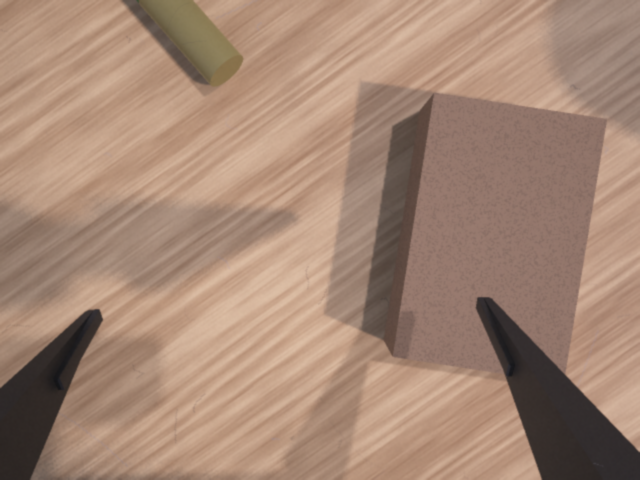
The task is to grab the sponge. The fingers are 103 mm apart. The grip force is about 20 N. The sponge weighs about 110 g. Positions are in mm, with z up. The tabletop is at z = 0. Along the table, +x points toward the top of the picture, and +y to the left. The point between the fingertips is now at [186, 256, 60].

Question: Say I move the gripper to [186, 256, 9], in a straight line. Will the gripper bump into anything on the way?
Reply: Yes

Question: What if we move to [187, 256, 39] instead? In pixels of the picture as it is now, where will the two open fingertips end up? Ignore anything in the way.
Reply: [130, 302] and [455, 291]

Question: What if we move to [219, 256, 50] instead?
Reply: [115, 197] and [466, 185]
